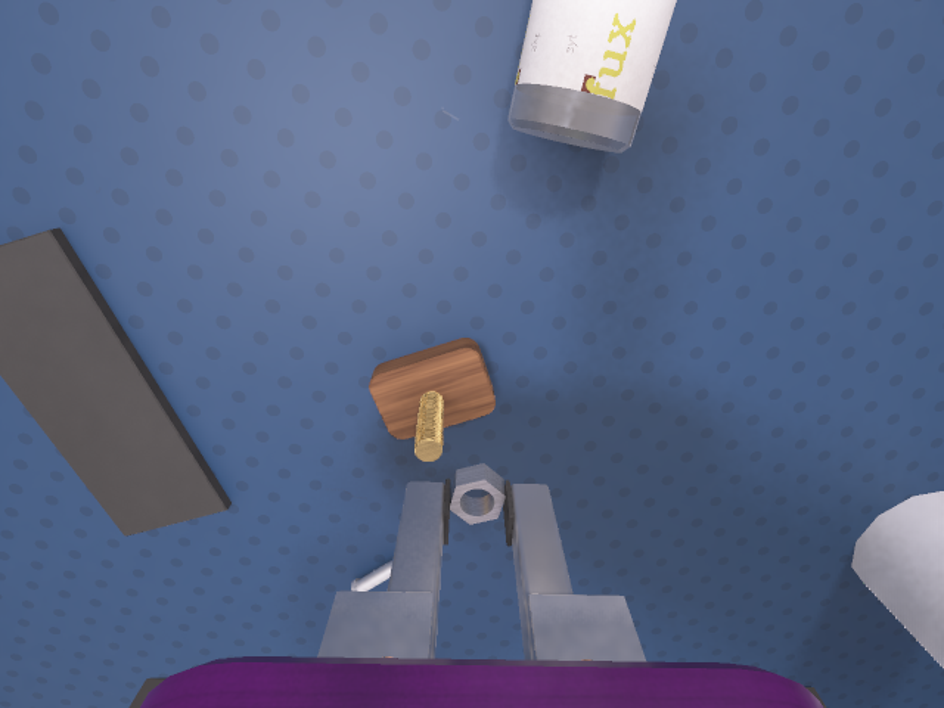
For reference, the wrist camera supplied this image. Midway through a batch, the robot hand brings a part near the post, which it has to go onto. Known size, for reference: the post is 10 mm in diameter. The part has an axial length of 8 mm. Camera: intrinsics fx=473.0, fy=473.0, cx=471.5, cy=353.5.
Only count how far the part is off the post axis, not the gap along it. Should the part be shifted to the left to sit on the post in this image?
Yes
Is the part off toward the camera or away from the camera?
away from the camera
